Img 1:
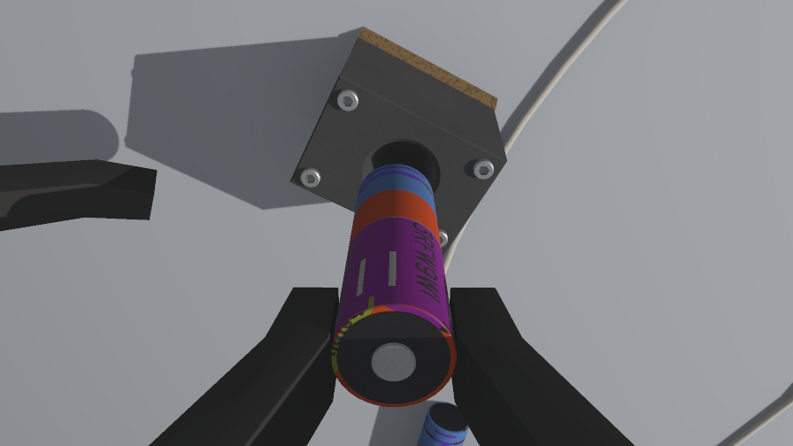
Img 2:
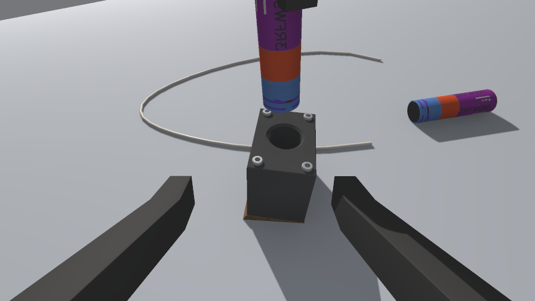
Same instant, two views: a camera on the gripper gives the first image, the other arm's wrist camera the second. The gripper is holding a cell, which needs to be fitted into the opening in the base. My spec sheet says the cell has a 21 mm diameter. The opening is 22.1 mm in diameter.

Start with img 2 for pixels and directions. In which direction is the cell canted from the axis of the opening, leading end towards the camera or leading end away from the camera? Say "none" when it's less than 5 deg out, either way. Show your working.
Leading end at (281,102)
50 mm back along its center line: (278,10)
If it were straight, that would be at (290,10)
The difference has a component of 0.5 px away from the camera
At about 0.75 px/mm, that's 0.5 / 0.75 = 0.7 mm
Its rear end leans asin(0.7 / 50) = 1° that way, so its leading end points towards the camera
=> none
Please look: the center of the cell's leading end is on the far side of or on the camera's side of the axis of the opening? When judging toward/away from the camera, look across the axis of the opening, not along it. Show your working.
Img 2: leading end at (281,102), opening at (285,135)
Img 1: leading end at (395,199), opening at (401,175)
Let g be the gap along the axis, d the offset away from img 2's camera, and s the offset to the right in img 2
s ≈ -4.7 mm
In img 2 it looks 18.7 mm out along the axis: 0.75 g + 0.67 d + 0.01 s = 18.7
In img 1 it looks -0.7 mm across the axis (right is positive): 0.94 d - 0.35 s = -0.7
Solving: g = 27.2 mm, d = -2.5 mm
=> Camera's side
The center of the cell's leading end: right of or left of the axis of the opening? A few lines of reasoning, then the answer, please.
Leading end at (281,102), opening at (285,135)
Gap along the axis ≈ 27.3 mm
Pushed straight in, it lands at (277,137)
Its miss has a component of 7.3 px left
Scale that way ≈ 1.54 px/mm
Offset = 7.3 / 1.54 = 4.7 mm
=> Left
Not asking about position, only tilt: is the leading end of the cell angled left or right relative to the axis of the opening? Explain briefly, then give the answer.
Leading end at (281,102)
50 mm back along its center line: (278,10)
If it were straight, that would be at (290,10)
The difference has a component of 11.9 px left
At about 2.22 px/mm, that's 11.9 / 2.22 = 5.4 mm
Its rear end leans asin(5.4 / 50) = 6° that way, so its leading end points right
=> Right
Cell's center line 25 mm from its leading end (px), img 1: (395,239)
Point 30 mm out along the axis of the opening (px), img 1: (395,221)
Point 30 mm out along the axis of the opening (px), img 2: (290,97)
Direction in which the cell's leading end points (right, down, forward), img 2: [0.07, 0.73, 0.68]
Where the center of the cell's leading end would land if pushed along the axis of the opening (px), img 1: (401,159)
